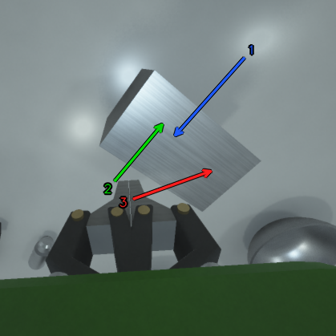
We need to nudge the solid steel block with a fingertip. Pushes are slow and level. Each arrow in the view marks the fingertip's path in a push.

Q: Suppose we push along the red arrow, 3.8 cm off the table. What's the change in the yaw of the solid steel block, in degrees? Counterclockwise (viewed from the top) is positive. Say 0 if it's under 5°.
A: 34
